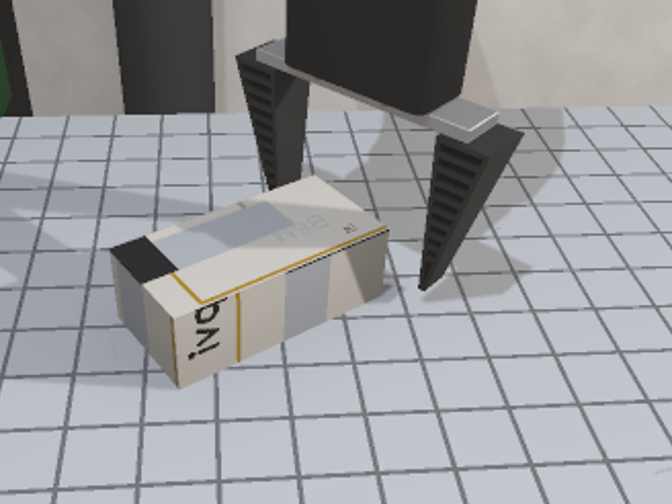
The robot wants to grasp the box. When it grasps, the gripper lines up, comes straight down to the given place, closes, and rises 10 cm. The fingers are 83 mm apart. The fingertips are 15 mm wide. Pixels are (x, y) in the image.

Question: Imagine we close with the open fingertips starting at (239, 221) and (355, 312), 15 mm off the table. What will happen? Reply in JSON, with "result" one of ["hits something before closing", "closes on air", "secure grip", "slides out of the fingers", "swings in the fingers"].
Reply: {"result": "secure grip"}
